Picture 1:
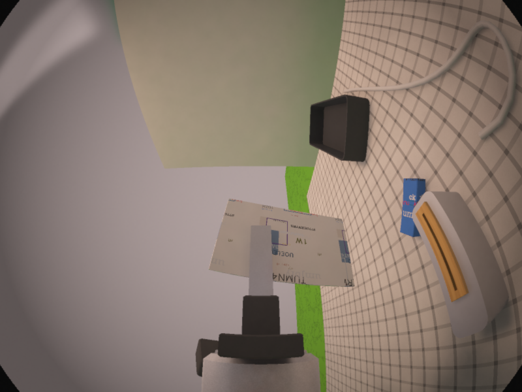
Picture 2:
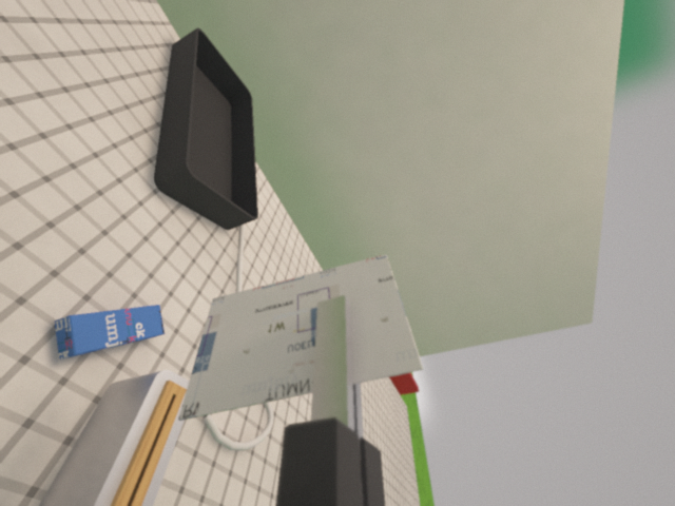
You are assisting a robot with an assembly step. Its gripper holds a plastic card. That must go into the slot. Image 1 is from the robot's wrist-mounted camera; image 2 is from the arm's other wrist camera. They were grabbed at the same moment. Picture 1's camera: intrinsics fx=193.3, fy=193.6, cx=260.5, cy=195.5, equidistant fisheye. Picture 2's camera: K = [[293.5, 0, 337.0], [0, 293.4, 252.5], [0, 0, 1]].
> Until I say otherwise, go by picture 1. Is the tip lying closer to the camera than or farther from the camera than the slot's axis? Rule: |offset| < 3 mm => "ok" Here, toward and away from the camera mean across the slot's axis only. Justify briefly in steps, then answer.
Picture 1: tip at [348, 249], slot at [440, 249]
Picture 2: tip at [198, 349], slot at [150, 455]
Let g be the gap along the axis, d the offset away from picture 1's camera, and s the offset downward in picture 1
s ≈ -9.4 mm
In picture 1 it looks 61.0 mm out along the axis: 0.61 g + 0.79 d + 0.04 s = 61.0
In picture 2 it looks 10.9 mm out along the axis: 0.62 g - 0.57 d - 0.53 s = 10.9
Solving: g = 47.4 mm, d = 41.1 mm
Final answer: Farther

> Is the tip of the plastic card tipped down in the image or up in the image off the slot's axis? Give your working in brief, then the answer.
Tip at [348, 249]
50 mm back along its center line: [277, 240]
If it were straight, that would be at [275, 253]
The difference has a component of 12.7 px up in the image
At about 1.59 px/mm, that's 12.7 / 1.59 = 8.0 mm
Its back end leans asin(8.0 / 50) = 9° that way, so its tip points down in the image
Final answer: Down

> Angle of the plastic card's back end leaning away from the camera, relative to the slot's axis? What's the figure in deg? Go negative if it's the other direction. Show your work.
If it were straight, the plastic card would be seen about 64° from end-on
It's seen about 59° from end-on
Its back end leans 64 - 59 = 5° closer to the camera, so its tip points farther from the camera
Final answer: -5

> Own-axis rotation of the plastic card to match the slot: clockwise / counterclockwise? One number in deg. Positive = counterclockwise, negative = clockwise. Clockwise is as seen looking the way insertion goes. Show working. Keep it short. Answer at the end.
Across its tip, its midline runs from [342, 220] to [354, 284]
Matched to the slot, that would run from [342, 220] to [353, 285]
So it's rolled about 2° counterclockwise
Final answer: -2

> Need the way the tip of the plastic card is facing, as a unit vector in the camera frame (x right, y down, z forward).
[0.98, 0.18, 0.04]

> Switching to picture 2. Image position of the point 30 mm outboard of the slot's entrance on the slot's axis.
[200, 448]

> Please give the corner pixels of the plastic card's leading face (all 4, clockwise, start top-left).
[211, 300], [212, 302], [180, 416], [178, 415]

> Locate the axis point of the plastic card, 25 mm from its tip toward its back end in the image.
[254, 336]

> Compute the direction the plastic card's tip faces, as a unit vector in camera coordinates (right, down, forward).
[-0.96, 0.25, 0.11]

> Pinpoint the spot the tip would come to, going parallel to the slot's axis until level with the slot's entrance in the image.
[119, 370]

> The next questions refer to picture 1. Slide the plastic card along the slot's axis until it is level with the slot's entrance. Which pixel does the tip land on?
[399, 243]
